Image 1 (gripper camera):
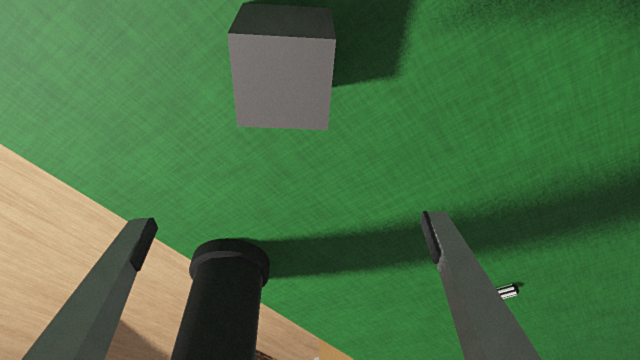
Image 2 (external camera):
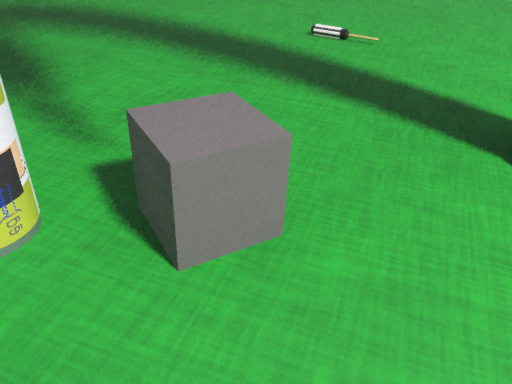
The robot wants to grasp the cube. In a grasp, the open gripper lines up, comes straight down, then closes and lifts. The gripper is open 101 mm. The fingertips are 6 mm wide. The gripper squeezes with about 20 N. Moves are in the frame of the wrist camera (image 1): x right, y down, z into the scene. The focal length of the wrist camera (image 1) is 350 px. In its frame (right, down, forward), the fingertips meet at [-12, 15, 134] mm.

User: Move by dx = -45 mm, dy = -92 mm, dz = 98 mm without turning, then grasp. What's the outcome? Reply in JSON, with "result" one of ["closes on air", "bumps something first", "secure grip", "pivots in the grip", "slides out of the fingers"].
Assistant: {"result": "bumps something first"}

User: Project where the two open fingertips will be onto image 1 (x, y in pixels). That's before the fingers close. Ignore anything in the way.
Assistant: [157, 65] and [310, 62]

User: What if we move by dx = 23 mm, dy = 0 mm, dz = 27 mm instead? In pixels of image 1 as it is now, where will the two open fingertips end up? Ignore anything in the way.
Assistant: [235, 214] and [455, 209]

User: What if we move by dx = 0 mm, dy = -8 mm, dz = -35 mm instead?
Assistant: [99, 207] and [456, 198]
